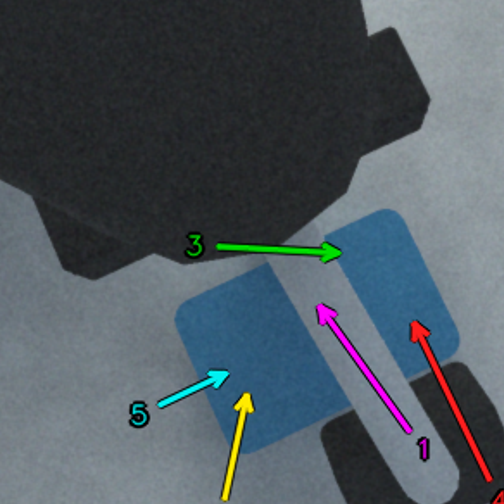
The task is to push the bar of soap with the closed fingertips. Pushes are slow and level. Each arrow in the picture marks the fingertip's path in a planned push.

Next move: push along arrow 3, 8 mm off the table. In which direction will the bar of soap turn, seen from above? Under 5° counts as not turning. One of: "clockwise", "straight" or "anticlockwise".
clockwise
